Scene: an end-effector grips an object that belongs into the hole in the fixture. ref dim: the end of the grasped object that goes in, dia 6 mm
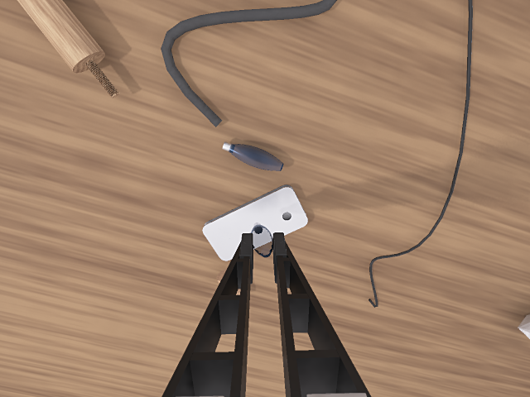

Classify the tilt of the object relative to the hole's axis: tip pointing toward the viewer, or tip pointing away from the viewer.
away
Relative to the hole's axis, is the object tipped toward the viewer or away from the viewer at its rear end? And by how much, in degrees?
toward, 7 degrees
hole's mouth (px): (286, 216)
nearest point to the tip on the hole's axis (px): (289, 228)
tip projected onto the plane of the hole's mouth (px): (257, 213)
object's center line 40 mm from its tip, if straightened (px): (256, 256)
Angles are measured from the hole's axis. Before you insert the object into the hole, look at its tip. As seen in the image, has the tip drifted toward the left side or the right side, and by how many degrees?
The left side, 8 degrees
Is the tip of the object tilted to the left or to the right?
The tip is tilted to the left.
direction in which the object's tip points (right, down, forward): [-0.13, -0.25, 0.96]
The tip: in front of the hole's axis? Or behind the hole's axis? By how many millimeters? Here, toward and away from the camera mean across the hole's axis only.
in front, 4.4 mm
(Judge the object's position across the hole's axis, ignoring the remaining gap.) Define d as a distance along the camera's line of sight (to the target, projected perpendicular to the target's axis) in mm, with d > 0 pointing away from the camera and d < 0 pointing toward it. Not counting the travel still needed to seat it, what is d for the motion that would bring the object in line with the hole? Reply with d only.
4.4
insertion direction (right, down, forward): [-0.02, -0.38, 0.93]
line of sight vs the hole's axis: 26 degrees
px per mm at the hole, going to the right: 1.3
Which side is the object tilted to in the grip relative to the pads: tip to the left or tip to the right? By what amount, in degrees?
left, 7 degrees
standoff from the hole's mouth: 20.9 mm
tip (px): (257, 226)
